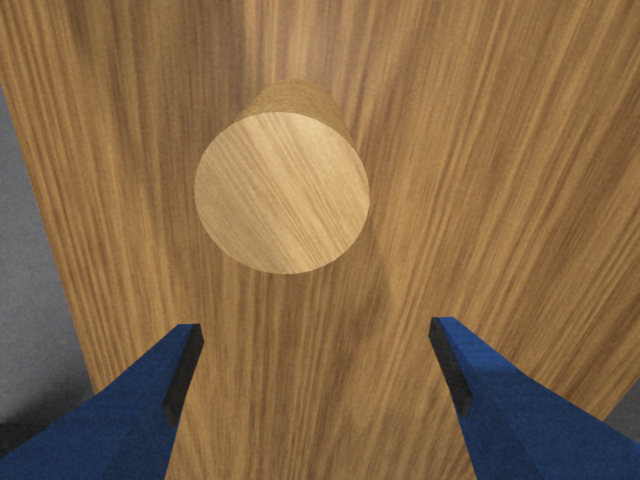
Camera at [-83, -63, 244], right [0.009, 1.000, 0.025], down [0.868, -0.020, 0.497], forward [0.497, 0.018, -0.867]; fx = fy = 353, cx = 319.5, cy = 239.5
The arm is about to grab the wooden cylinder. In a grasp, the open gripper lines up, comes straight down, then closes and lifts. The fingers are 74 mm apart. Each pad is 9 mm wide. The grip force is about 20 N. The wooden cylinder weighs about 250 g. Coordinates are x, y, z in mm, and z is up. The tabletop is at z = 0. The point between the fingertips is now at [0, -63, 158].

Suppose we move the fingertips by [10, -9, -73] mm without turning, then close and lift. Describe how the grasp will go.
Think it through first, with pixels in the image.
Open fingertips: [225, 245] and [367, 241]
Their height above the table: 85 mm
Way in: clear.
The fingers overlap it by 30 mm from their tips.
They meet a corner or a slope.
That's too steep for friction to hold.
Answer: It slips out as the fingers close.
